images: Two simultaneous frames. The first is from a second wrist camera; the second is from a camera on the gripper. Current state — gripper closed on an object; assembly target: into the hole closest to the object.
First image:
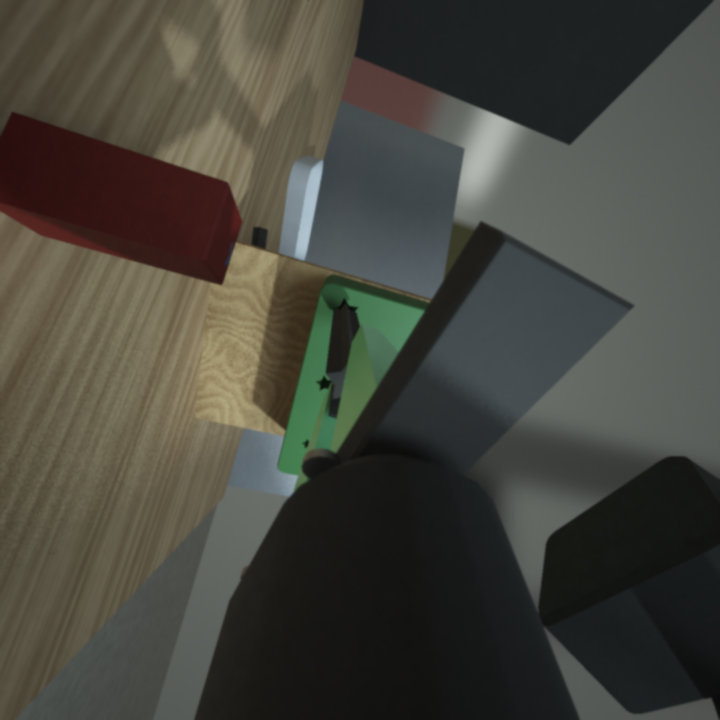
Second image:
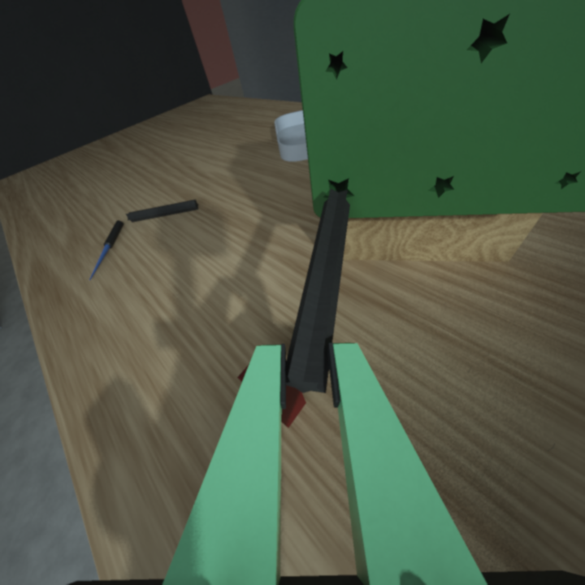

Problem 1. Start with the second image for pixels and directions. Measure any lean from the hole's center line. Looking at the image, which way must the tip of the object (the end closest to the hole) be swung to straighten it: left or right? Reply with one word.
left

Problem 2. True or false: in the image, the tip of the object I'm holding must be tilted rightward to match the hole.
False

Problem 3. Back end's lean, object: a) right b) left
b

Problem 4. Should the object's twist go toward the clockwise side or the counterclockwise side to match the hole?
counterclockwise
